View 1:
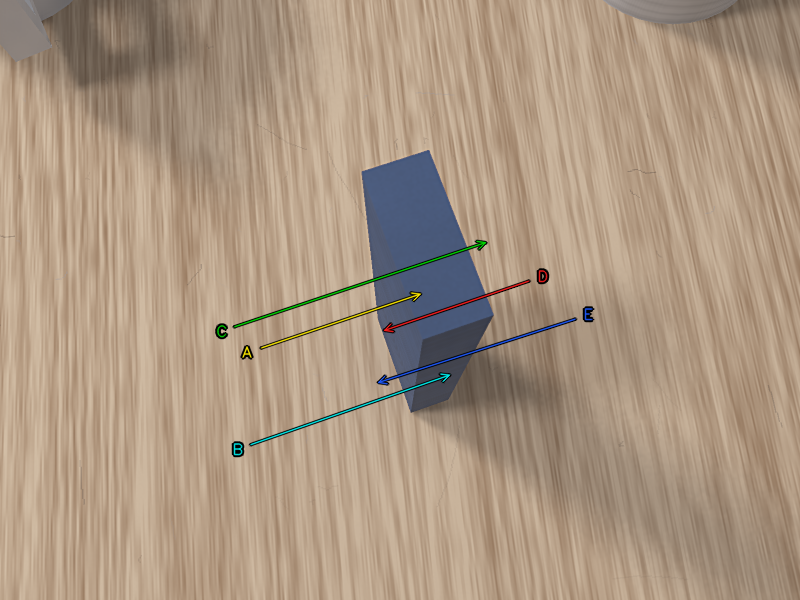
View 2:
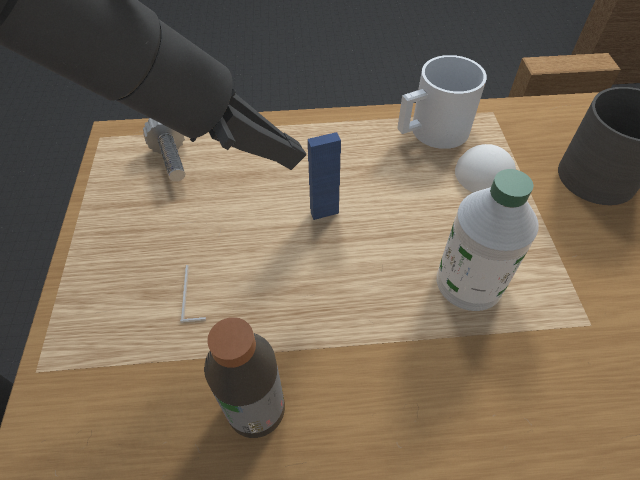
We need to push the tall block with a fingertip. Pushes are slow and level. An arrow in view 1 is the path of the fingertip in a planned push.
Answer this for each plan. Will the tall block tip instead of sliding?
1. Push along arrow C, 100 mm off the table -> Yes
